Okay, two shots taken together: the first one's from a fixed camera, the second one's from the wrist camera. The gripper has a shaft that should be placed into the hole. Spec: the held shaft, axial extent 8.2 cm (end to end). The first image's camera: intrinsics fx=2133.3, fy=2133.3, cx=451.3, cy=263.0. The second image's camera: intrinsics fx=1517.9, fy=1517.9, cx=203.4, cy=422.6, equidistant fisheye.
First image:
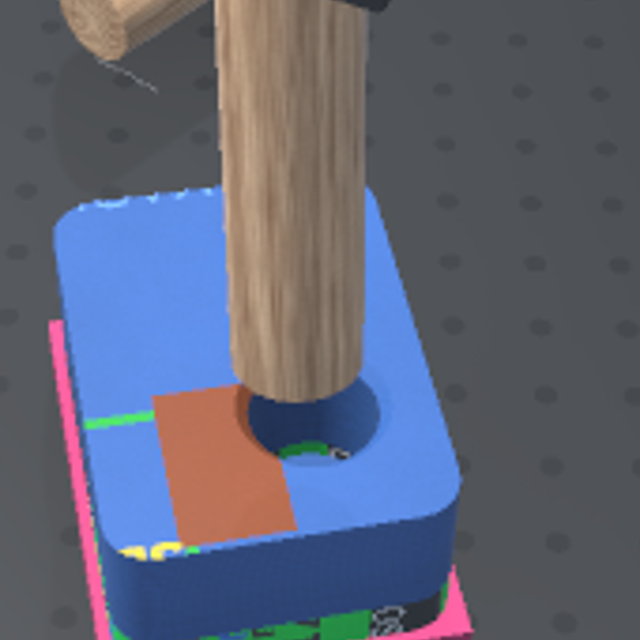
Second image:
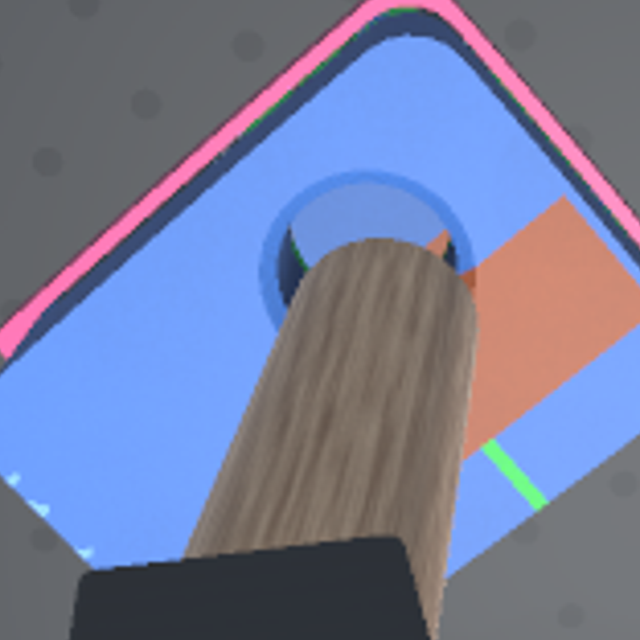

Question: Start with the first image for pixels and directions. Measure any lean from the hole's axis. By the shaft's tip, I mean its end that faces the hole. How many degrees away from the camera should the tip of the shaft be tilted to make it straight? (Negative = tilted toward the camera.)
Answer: 7°

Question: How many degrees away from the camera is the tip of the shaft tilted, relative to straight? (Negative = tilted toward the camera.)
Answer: -7°

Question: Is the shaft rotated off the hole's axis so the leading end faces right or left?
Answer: right

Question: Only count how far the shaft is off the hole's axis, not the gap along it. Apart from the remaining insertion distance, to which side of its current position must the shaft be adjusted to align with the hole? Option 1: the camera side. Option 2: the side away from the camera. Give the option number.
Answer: 2

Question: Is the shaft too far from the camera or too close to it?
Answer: Too close to the camera, by 1 mm.
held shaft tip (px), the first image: [297, 356]
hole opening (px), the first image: [314, 405]
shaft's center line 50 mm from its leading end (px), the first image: [291, 29]
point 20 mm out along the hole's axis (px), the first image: [317, 303]
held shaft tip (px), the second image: [384, 327]
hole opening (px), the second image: [367, 276]
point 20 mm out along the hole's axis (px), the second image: [361, 343]
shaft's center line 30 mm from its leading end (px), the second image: [338, 491]
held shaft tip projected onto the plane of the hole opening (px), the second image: [385, 293]
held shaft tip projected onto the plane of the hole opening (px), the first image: [296, 408]
